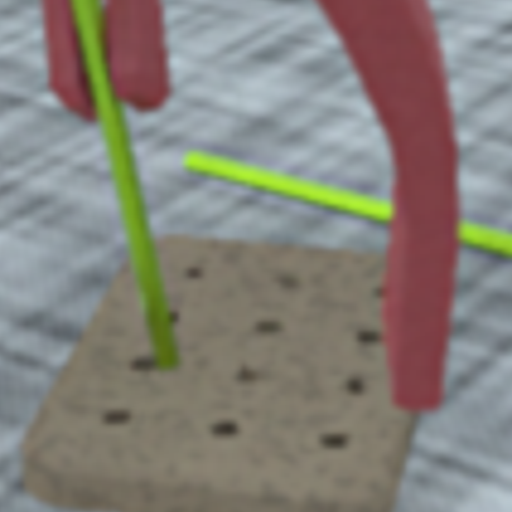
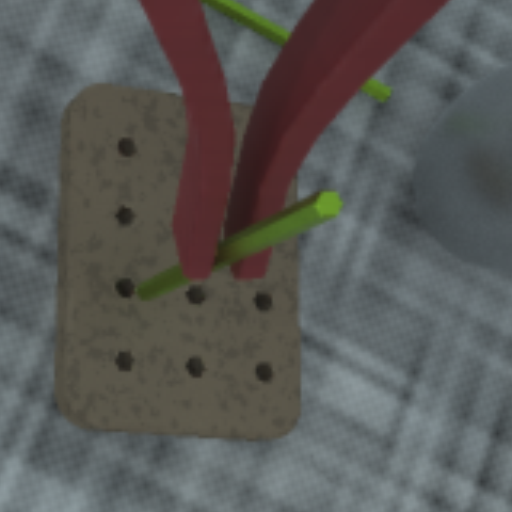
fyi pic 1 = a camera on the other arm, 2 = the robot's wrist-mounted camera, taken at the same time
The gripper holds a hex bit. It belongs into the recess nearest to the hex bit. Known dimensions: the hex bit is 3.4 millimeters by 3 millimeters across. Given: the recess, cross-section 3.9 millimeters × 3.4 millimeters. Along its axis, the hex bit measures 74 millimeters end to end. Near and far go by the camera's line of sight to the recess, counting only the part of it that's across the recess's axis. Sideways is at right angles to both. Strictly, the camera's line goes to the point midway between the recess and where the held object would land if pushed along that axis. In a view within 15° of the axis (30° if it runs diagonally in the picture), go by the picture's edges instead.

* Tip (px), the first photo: (168, 366)
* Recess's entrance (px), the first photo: (143, 364)
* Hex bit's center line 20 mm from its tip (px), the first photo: (136, 226)
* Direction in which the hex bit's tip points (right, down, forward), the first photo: [0.19, 0.82, 0.54]
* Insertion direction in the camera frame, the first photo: [0.02, 0.85, 0.53]
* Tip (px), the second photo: (144, 292)
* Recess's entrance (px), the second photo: (125, 287)
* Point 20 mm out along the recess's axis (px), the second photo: (177, 263)
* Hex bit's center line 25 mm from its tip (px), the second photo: (189, 270)
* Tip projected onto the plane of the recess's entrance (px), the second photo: (143, 292)
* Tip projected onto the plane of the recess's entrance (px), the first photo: (168, 369)

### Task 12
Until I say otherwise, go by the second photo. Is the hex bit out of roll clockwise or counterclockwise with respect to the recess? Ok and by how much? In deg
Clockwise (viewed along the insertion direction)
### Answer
Hard to tell from this view: probably between 20° clockwise and 22° counterclockwise. A closer look or another angle would help.

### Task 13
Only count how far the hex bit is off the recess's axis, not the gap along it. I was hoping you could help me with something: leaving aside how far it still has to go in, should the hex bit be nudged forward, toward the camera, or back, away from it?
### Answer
forward

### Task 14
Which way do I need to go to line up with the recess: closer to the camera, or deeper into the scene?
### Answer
Closer to the camera.

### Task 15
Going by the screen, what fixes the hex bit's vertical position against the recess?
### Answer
Bring it higher

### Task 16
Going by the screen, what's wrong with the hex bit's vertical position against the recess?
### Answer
It's low

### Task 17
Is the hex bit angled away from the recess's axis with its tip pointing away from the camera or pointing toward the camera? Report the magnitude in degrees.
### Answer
10° away

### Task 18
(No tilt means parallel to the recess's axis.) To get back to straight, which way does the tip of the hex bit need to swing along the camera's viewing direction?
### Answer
Toward the camera
